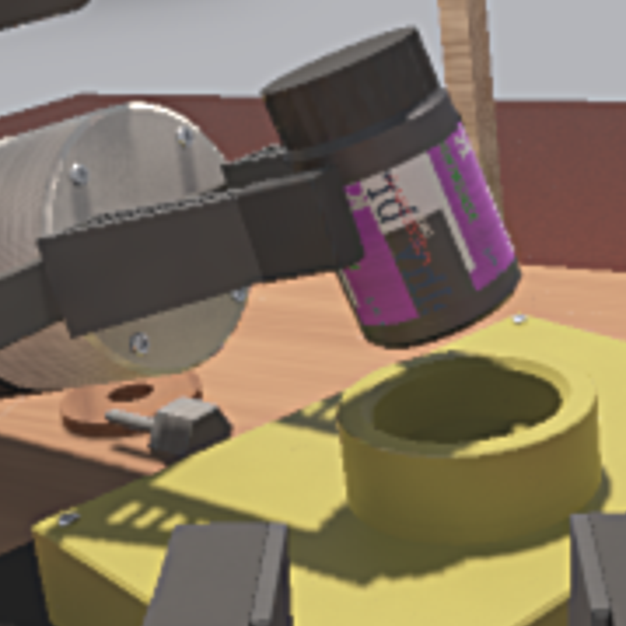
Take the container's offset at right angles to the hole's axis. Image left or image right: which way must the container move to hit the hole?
Image right
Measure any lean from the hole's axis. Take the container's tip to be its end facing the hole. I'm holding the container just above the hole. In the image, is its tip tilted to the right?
Yes
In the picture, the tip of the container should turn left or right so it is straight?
left
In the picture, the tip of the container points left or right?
right
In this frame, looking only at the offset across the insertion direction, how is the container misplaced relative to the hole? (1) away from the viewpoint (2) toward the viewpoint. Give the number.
1
